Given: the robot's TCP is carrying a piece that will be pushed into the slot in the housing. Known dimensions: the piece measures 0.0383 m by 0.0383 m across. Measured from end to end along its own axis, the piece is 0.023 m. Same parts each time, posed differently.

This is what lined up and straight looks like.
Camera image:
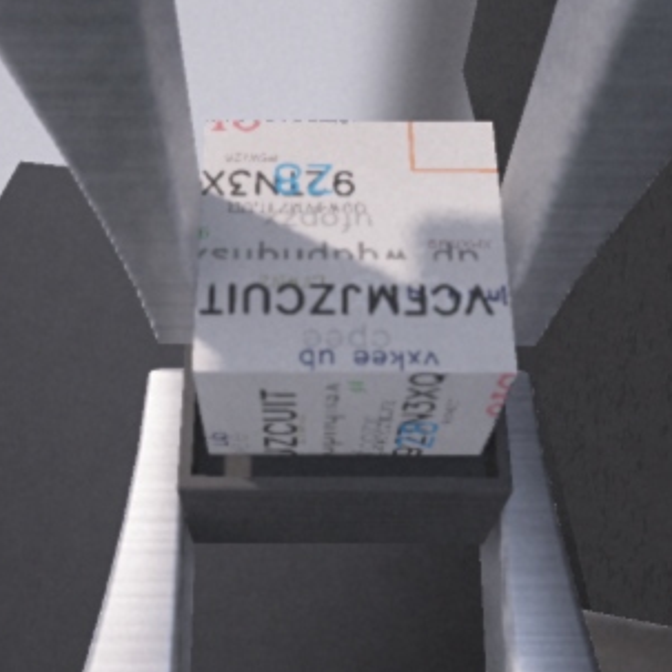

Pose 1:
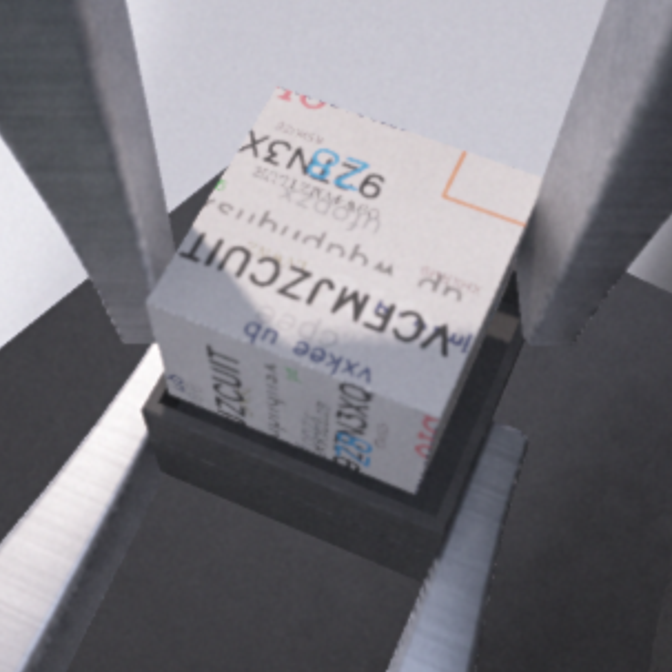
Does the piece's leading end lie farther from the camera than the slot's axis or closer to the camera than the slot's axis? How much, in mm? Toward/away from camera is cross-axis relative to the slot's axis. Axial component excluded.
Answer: 1.1 mm closer
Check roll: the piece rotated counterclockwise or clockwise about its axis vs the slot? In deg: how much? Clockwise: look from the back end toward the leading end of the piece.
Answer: 0.0°
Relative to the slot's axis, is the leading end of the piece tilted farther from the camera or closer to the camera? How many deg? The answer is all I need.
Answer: 0.0°
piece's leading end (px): (343, 337)
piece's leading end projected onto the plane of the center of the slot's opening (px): (342, 344)
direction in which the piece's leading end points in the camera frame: [-0.01, 0.39, 0.92]

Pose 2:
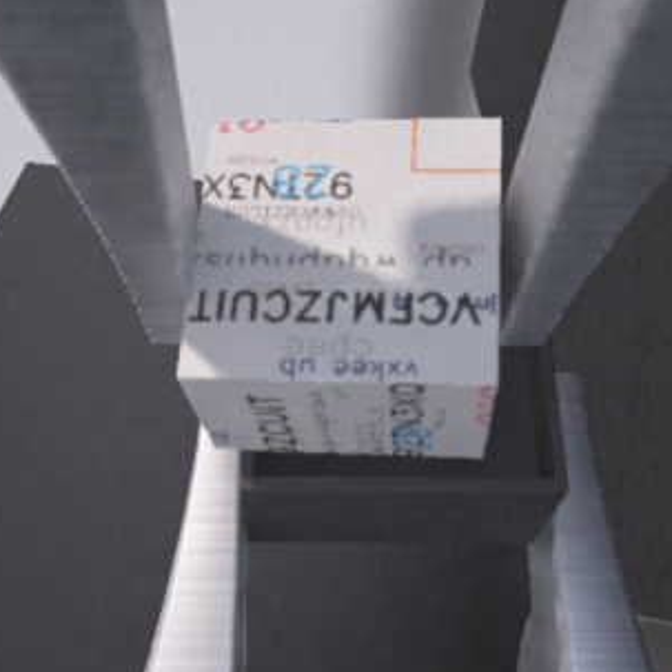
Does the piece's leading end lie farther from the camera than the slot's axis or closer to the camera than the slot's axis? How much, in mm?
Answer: 1.6 mm closer
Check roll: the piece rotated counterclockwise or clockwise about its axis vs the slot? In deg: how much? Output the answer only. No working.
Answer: 4.7° clockwise
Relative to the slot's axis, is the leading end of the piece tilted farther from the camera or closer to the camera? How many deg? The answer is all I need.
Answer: 4.0° farther
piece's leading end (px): (355, 333)
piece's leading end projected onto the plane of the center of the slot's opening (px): (353, 349)
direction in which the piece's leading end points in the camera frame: [0.11, 0.34, 0.94]

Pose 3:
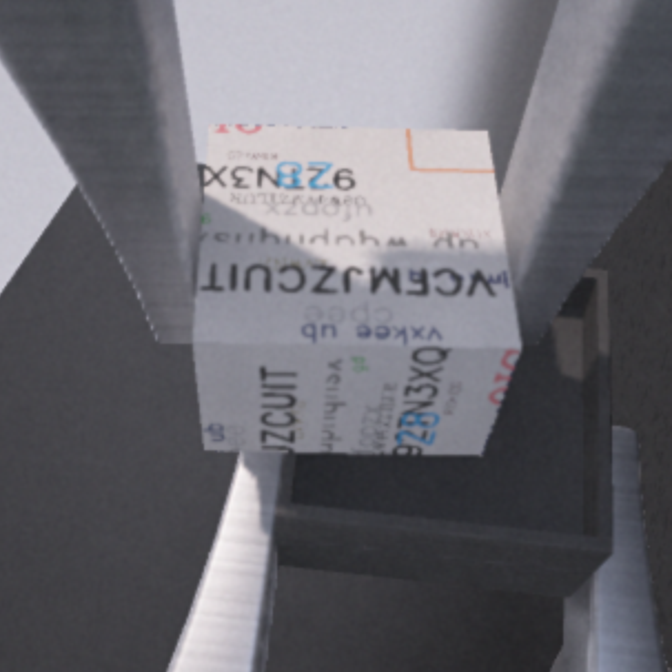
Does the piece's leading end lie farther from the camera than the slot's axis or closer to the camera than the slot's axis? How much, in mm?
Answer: 1.2 mm farther
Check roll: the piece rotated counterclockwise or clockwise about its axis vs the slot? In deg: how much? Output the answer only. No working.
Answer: 6.4° counterclockwise
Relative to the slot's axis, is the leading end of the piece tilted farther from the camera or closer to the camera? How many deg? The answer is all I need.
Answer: 8.3° closer
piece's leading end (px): (340, 344)
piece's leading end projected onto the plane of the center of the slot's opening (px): (339, 356)
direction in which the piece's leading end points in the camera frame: [-0.03, 0.51, 0.86]

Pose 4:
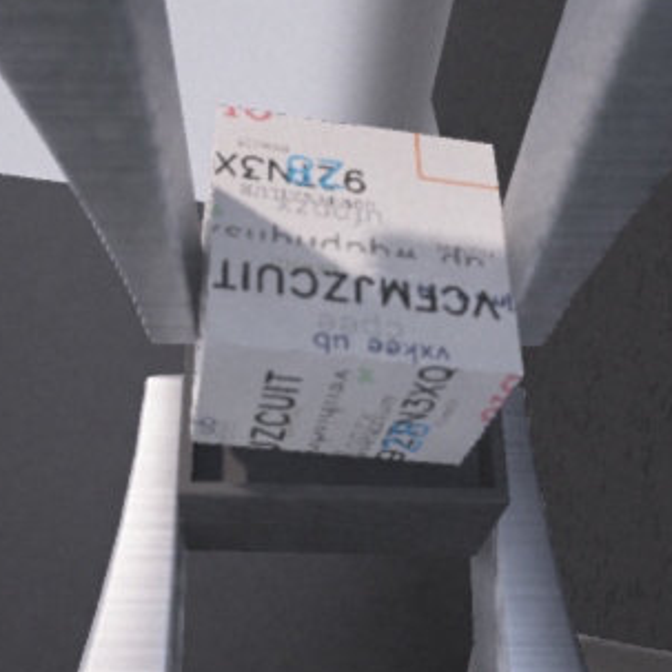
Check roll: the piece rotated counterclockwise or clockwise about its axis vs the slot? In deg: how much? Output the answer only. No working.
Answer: 0.0°
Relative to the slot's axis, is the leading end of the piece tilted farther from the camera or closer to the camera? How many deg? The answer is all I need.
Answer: 4.2° closer
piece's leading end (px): (326, 340)
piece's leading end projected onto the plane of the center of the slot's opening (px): (324, 353)
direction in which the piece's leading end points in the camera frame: [-0.18, 0.45, 0.88]

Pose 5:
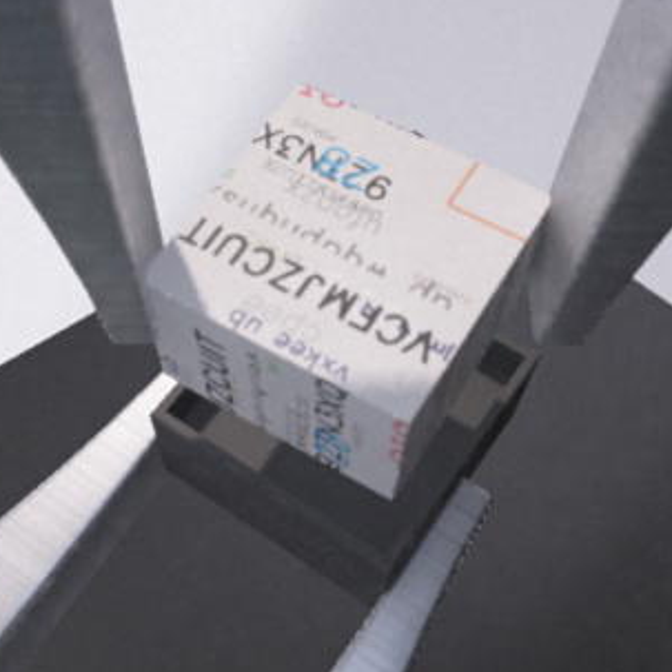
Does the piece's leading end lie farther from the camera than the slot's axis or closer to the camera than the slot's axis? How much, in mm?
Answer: 2.5 mm closer
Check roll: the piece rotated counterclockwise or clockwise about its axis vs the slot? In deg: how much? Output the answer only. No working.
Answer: 3.5° counterclockwise
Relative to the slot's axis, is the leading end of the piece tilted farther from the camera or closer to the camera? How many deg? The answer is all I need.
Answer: 0.5° closer
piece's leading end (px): (344, 337)
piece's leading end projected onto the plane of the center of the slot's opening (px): (338, 396)
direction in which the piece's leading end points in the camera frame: [0.01, 0.40, 0.92]

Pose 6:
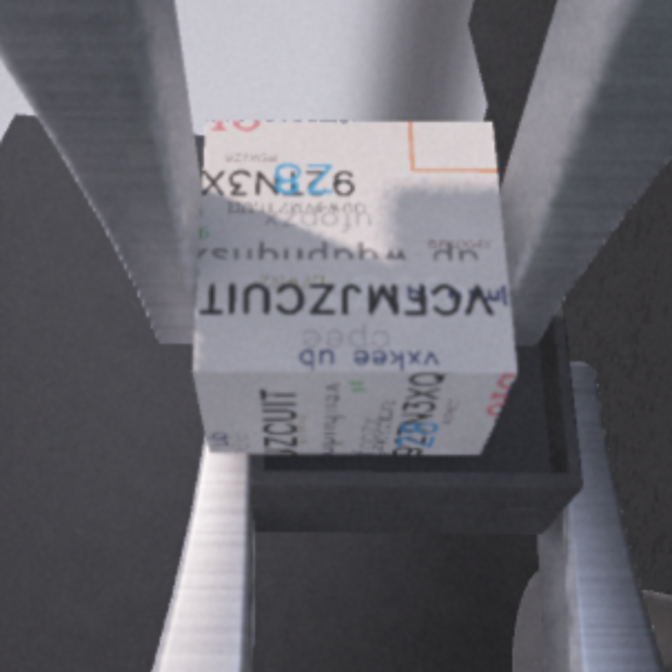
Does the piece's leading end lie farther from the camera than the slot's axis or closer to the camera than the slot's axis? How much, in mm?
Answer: 2.8 mm closer
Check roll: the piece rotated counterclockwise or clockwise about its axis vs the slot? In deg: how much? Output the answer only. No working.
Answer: 0.0°
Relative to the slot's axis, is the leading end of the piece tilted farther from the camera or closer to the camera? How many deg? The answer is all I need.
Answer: 2.5° closer
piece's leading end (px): (343, 337)
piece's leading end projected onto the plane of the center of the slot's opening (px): (342, 341)
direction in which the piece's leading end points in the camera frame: [-0.01, 0.39, 0.92]

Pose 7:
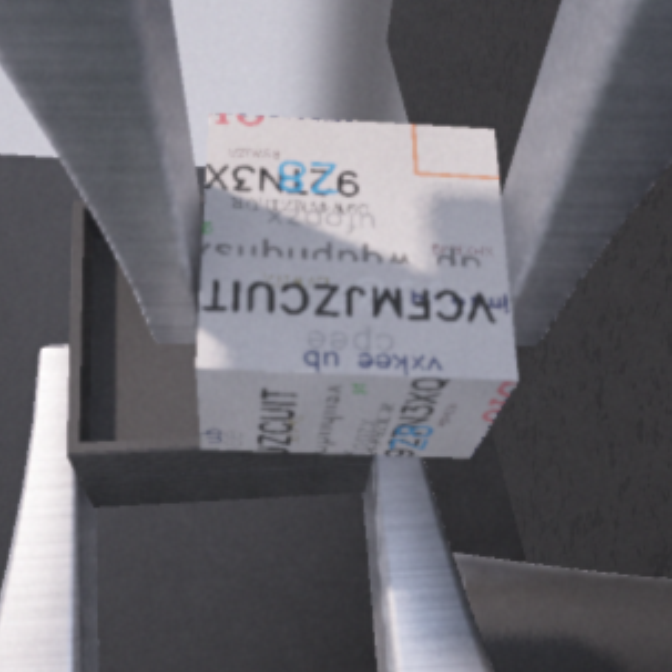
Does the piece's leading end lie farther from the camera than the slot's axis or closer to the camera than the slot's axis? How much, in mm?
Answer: 10.2 mm closer
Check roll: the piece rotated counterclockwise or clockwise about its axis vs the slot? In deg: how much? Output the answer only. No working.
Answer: 4.1° clockwise
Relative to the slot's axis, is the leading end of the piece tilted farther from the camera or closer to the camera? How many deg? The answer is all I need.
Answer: 0.4° closer
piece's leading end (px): (335, 336)
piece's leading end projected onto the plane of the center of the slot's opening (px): (332, 368)
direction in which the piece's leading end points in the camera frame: [-0.08, 0.37, 0.93]
